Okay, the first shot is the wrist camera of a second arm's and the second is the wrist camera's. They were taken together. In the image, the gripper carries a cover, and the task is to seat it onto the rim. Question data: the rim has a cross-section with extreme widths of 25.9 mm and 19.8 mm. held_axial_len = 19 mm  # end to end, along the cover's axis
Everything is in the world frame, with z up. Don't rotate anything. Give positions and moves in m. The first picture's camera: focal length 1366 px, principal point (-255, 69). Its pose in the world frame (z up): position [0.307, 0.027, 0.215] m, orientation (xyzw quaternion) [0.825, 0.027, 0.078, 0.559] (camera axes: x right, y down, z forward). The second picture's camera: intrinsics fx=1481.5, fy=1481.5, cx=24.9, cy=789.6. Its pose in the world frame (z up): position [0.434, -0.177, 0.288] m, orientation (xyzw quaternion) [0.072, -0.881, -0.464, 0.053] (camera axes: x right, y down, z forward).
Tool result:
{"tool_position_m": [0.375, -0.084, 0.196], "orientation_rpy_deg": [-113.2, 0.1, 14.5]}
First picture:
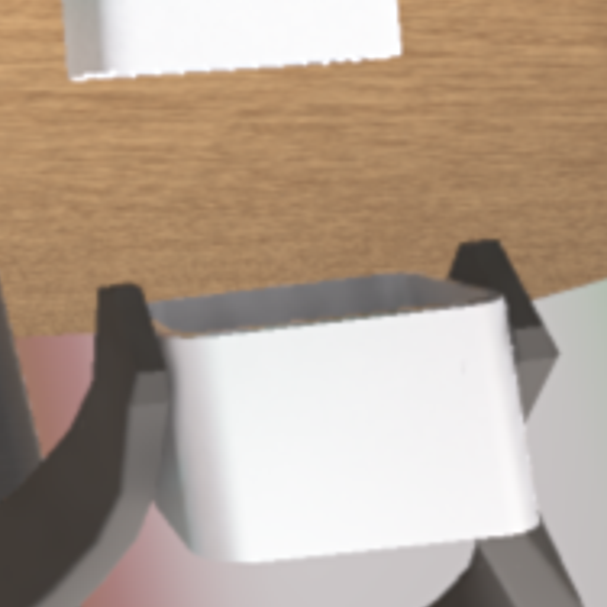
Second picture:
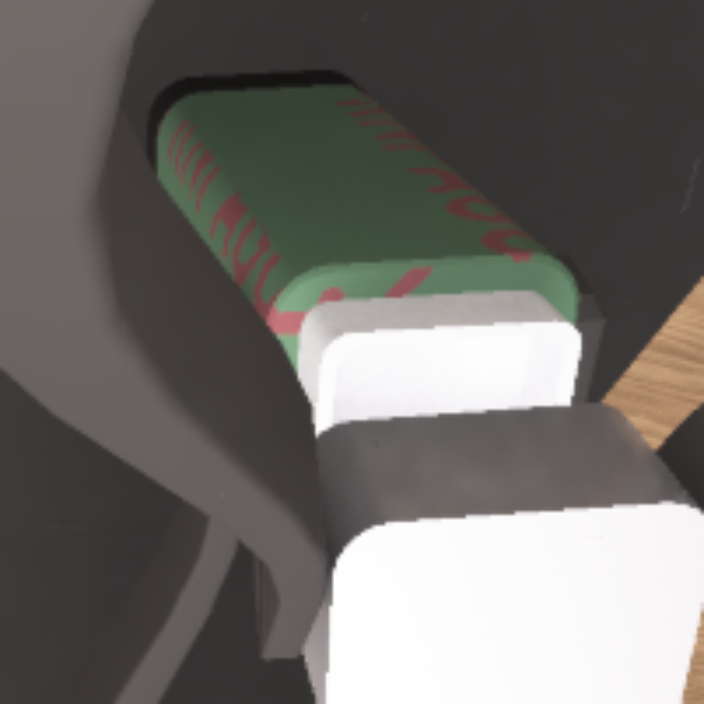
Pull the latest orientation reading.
[-113.2, 0.1, 14.5]

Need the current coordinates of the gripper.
[0.375, -0.084, 0.196]

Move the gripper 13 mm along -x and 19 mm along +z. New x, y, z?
[0.362, -0.084, 0.215]

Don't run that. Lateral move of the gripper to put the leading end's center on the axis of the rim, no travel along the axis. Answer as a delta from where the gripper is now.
[-0.005, -0.002, 0.000]
